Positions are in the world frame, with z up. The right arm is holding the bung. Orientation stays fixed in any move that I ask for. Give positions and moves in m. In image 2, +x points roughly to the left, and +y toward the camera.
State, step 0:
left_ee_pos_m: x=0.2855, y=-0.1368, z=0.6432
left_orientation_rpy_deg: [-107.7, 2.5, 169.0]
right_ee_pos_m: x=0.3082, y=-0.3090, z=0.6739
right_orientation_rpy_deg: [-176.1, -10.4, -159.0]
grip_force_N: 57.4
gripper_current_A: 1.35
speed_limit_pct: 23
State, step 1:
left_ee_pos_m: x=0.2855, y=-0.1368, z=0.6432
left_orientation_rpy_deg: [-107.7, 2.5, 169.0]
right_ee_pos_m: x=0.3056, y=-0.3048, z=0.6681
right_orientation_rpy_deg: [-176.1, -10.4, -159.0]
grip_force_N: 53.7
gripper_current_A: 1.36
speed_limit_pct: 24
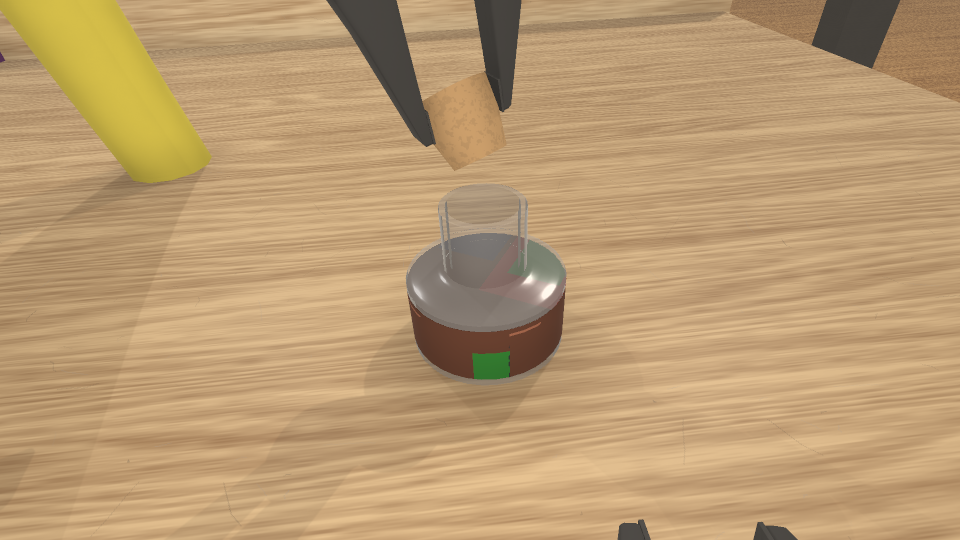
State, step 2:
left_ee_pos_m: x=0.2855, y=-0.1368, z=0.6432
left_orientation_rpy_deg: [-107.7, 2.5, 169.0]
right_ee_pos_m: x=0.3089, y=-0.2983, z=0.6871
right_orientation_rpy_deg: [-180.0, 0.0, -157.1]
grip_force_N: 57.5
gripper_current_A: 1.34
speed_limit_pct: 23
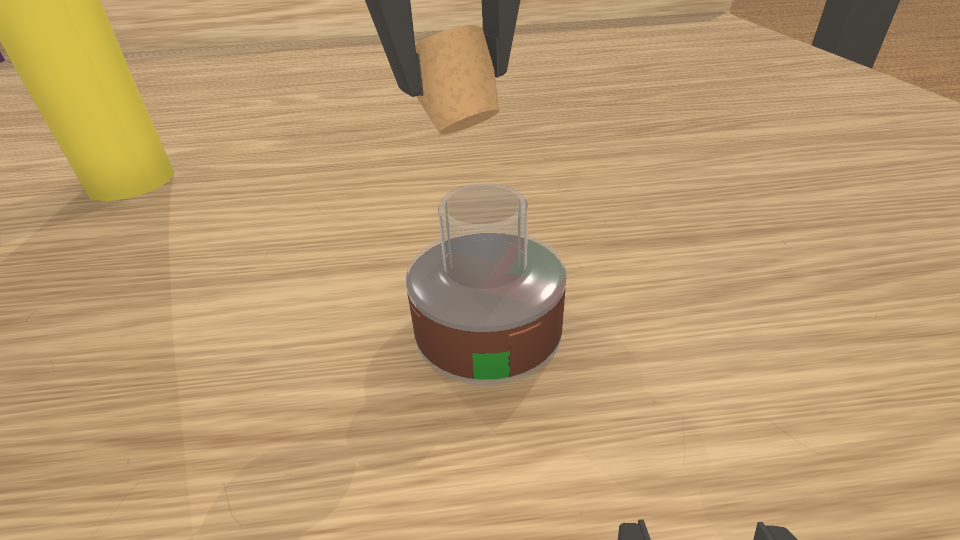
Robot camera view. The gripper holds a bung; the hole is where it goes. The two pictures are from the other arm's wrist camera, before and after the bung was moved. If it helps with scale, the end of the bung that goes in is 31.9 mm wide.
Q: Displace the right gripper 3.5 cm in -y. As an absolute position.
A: x=0.3089, y=-0.3333, z=0.6871
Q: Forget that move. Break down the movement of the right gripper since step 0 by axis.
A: x=0.0007, y=0.0107, z=0.0132
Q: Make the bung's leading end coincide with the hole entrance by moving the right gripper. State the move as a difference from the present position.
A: x=-0.0029, y=0.0062, z=-0.0339
